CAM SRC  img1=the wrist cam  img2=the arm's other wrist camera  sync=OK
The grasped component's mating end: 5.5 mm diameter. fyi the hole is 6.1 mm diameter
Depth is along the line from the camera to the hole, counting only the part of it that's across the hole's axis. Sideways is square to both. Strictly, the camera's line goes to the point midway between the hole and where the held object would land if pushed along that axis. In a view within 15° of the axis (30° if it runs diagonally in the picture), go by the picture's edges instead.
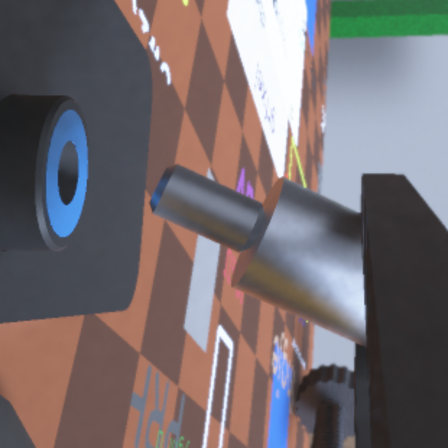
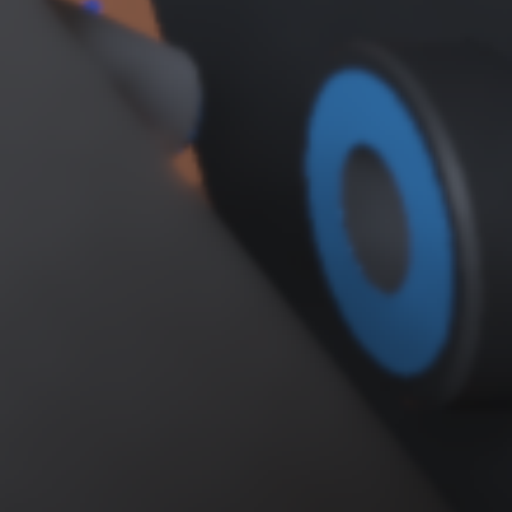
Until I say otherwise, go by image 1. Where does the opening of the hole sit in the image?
(68, 172)
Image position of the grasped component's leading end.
(157, 185)
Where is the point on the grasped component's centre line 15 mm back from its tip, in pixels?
(292, 246)
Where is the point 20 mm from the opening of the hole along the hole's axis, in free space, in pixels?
(280, 176)
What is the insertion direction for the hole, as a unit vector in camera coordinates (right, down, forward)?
[-1.00, -0.02, -0.01]
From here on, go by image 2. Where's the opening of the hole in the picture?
(374, 217)
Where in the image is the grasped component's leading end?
(174, 115)
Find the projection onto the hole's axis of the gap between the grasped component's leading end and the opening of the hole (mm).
7.7
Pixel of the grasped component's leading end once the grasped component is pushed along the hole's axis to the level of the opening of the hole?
(344, 117)
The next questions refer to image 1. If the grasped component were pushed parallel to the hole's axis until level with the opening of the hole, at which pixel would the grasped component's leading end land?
(80, 183)
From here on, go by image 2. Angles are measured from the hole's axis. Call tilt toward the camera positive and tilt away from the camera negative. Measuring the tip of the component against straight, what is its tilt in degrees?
-16°
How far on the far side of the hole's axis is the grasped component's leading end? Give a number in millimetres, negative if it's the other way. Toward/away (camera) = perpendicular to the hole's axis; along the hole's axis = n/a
1.3
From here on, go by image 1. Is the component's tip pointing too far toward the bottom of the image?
No
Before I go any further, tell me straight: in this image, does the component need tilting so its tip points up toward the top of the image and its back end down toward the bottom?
No
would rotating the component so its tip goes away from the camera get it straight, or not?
yes
